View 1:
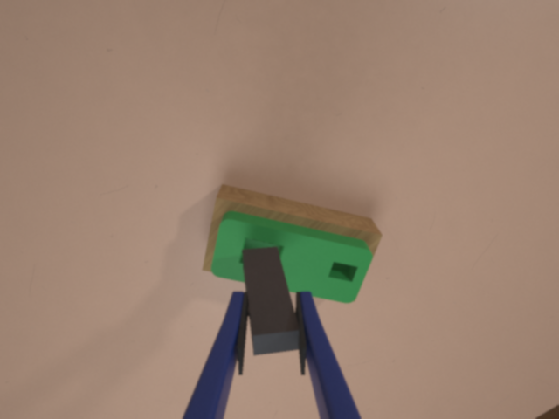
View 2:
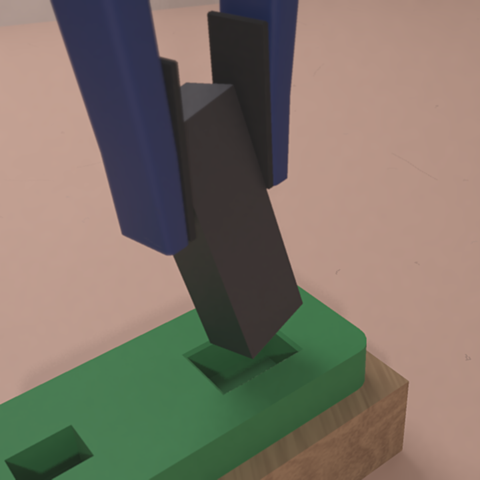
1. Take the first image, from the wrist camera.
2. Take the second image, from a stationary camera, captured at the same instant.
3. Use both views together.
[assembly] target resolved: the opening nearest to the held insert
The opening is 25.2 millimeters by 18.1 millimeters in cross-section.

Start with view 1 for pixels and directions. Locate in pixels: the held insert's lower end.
(259, 257)
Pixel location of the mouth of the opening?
(261, 254)
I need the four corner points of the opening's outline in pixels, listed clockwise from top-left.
(245, 239), (282, 247), (276, 269), (240, 261)
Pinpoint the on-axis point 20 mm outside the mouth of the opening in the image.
(260, 270)
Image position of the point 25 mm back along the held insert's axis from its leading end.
(265, 285)
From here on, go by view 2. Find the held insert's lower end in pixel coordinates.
(256, 323)
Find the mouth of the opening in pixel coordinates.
(242, 352)
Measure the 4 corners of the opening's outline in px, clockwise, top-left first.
(186, 355), (258, 317), (298, 349), (224, 391)
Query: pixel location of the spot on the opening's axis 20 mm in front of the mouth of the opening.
(238, 294)
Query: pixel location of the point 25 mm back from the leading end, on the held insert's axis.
(229, 248)
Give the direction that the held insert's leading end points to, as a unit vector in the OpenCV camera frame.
[0.29, 0.79, 0.54]
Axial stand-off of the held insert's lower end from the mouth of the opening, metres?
0.0127 m
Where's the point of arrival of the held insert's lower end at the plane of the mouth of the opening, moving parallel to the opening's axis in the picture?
(259, 358)
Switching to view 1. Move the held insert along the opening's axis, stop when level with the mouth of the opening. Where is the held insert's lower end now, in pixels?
(260, 247)
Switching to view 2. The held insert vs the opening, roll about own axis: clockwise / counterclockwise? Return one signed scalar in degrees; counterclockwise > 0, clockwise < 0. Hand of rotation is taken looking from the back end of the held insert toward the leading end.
14
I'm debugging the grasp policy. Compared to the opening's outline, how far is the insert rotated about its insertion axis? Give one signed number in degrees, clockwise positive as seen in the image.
-14°
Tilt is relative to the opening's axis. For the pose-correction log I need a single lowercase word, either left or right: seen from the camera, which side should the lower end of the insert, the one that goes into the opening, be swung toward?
left
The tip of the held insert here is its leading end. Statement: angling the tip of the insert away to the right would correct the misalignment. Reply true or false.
false
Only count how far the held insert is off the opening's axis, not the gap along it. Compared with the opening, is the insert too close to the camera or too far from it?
Too close
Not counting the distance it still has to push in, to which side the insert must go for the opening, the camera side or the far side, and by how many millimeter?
To the far side, 3.2 mm.
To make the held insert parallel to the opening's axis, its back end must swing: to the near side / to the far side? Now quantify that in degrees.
0°
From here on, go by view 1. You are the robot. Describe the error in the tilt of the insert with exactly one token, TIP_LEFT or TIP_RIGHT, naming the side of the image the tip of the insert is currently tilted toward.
TIP_LEFT
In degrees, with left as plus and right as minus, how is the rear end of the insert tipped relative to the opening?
-10°
